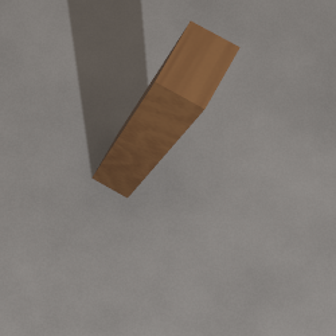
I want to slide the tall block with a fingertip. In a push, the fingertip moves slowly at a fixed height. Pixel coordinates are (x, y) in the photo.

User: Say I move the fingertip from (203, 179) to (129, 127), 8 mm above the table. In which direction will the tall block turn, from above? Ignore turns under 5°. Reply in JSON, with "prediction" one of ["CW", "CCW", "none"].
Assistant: {"prediction": "CCW"}
